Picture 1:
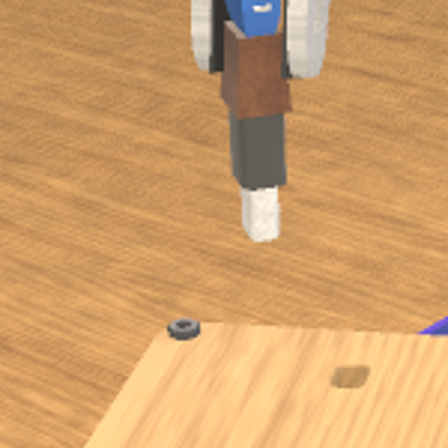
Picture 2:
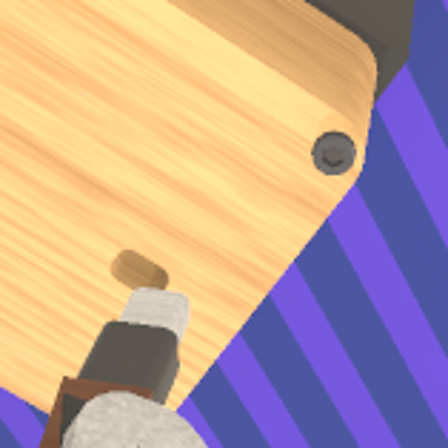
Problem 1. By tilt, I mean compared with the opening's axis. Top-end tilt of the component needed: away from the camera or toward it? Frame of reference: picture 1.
The top end needs tilting 3° away from the camera.

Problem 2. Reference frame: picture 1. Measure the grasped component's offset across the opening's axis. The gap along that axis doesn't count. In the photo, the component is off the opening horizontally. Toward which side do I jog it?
The right side

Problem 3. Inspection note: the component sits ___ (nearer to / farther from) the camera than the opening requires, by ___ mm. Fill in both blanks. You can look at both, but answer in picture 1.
Farther from, 5.5 mm

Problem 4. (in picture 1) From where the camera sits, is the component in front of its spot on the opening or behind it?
behind

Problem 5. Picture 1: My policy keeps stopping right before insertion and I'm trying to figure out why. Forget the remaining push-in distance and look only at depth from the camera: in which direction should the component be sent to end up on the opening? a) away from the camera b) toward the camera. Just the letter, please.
b

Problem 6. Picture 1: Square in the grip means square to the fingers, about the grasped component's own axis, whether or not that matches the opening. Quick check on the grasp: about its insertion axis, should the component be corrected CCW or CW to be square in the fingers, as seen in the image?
CW

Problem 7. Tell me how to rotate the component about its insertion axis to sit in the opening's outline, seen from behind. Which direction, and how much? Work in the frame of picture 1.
Clockwise, 31 degrees
